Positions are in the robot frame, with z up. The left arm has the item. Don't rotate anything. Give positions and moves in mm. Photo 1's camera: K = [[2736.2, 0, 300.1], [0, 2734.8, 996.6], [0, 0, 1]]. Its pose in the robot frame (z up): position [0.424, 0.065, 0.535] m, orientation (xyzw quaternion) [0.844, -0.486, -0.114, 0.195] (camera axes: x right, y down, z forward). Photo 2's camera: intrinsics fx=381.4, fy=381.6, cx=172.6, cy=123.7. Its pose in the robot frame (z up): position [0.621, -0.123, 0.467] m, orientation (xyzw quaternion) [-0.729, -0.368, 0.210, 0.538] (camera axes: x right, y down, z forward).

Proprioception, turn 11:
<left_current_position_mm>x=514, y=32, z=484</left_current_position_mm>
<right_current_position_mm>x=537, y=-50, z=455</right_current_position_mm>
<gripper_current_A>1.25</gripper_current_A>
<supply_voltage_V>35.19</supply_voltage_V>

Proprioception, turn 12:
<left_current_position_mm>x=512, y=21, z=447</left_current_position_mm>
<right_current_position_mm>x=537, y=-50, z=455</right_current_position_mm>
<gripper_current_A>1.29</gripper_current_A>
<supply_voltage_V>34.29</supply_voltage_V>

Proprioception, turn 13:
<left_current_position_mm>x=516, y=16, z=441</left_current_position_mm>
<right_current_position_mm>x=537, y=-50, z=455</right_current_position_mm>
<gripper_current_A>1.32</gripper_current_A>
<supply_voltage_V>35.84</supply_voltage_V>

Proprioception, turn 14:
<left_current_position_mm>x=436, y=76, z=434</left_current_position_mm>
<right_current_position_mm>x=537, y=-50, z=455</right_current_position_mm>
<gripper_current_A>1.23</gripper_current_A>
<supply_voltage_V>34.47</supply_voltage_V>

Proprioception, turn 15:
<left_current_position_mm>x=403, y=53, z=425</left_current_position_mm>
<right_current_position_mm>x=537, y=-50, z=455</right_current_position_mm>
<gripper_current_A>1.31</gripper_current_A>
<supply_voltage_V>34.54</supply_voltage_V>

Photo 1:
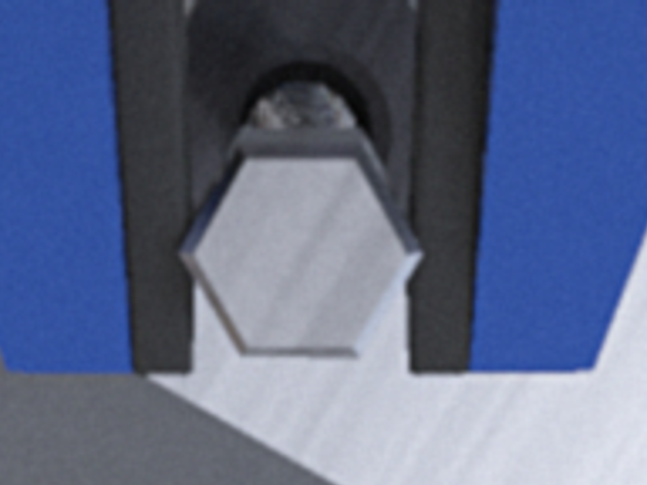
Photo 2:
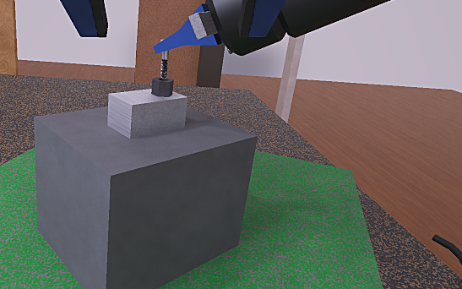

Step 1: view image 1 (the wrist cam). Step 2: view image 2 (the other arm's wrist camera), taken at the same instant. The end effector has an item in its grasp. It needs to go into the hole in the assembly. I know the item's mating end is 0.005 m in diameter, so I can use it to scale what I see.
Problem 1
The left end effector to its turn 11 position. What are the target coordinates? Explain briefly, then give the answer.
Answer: Now at x=403, y=53, z=425
Move by x=111, y=-21, z=59
x: 403 + 111 = 514
y: 53 - 21 = 32
z: 425 + 59 = 484
=> x=514, y=32, z=484
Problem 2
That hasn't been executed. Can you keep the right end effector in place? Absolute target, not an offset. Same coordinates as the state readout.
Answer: x=537, y=-50, z=455
